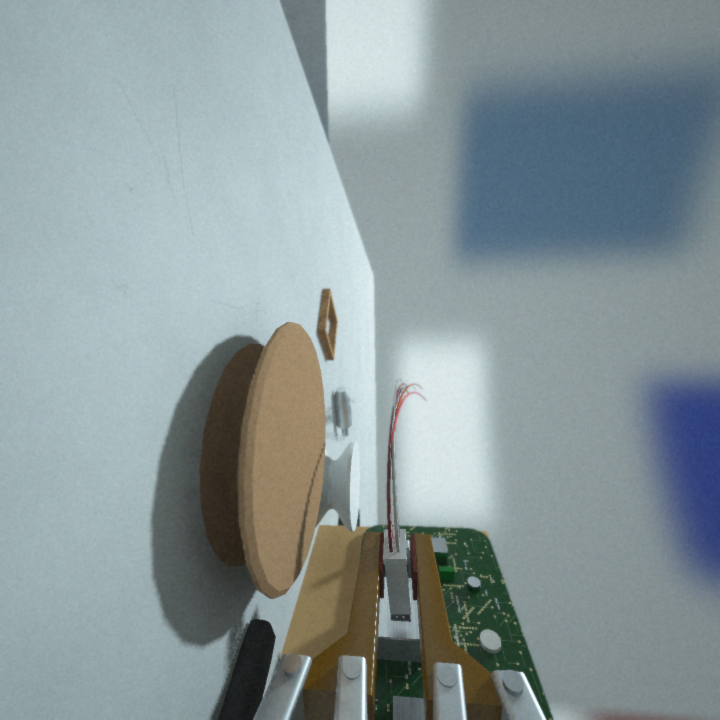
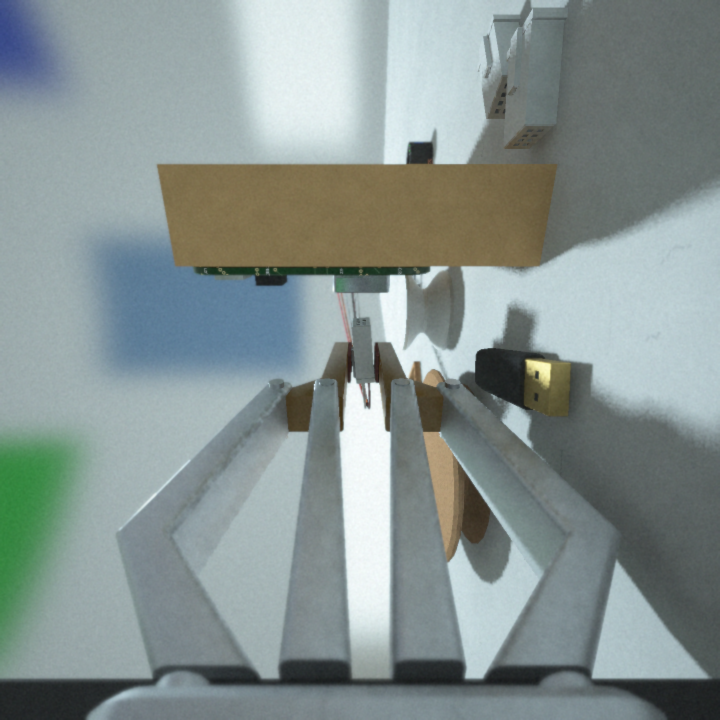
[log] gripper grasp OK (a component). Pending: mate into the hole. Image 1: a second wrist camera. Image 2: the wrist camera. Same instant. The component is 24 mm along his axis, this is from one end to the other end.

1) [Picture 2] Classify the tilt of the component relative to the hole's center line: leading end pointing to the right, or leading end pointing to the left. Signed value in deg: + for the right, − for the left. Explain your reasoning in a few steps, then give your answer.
Leading end at [361, 321]
20 mm back along its center line: [364, 366]
If it were straight, that would be at [361, 367]
The difference has a component of 3.7 px to the right
At about 2.35 px/mm, that's 3.7 / 2.35 = 1.6 mm
Its back end leans asin(1.6 / 20) = 5° that way, so its leading end points to the left
Answer: -5
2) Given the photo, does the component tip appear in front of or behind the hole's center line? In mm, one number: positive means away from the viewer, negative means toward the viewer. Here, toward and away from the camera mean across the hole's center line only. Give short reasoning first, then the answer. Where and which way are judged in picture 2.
Picture 2: leading end at [361, 321], hole at [361, 287]
Picture 1: leading end at [400, 598], hole at [400, 605]
Let g be the gap along the axis, d the offset away from picture 2's camera, and s the offset to the right in picture 2
s ≈ -0.1 mm
In picture 2 it looks 13.5 mm out along the axis: 0.99 g - 0.15 d = 13.5
In picture 1 it looks 1.9 mm out along the axis: 0.65 g + 0.76 d - 0.01 s = 1.9
Solving: g = 12.4 mm, d = -8.1 mm
Answer: -8.1
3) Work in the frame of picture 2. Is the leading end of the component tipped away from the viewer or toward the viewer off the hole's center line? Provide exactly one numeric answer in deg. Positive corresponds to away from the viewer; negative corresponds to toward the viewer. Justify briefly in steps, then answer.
Leading end at [361, 321]
20 mm back along its center line: [364, 366]
If it were straight, that would be at [361, 367]
The difference has a component of 0.5 px away from the viewer
At about 0.87 px/mm, that's 0.5 / 0.87 = 0.6 mm
Its back end leans asin(0.6 / 20) = 2° that way, so its leading end points toward the viewer
Answer: -2
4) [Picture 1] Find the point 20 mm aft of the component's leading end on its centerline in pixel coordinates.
[395, 553]
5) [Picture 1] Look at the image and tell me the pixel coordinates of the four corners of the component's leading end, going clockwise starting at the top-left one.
[390, 584], [409, 584], [411, 615], [390, 615]
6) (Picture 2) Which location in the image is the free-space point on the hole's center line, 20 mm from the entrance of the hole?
[361, 334]
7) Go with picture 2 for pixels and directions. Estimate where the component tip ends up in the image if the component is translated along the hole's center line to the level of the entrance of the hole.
[361, 290]
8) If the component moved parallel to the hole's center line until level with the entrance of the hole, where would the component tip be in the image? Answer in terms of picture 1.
[400, 624]
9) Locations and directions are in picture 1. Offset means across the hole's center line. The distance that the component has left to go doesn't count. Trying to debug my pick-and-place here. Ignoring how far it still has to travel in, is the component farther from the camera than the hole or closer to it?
Closer
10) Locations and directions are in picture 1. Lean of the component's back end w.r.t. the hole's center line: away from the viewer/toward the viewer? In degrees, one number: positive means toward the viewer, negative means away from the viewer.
-1
